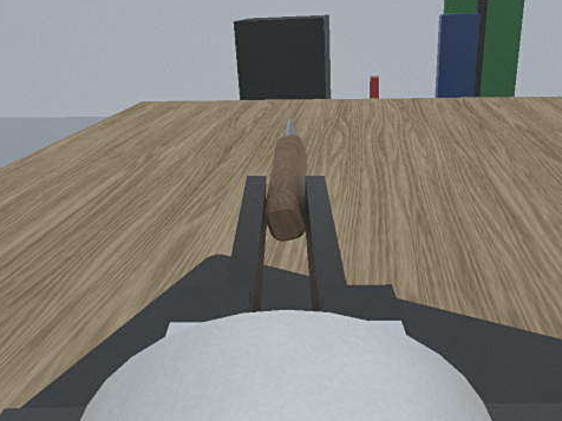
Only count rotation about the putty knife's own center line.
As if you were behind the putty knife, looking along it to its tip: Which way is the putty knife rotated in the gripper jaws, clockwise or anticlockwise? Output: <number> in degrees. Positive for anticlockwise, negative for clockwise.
+19
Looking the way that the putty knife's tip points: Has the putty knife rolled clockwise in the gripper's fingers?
No
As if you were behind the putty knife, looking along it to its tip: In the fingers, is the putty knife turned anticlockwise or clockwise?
Anticlockwise
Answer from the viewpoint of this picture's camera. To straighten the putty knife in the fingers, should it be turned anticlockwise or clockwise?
Clockwise
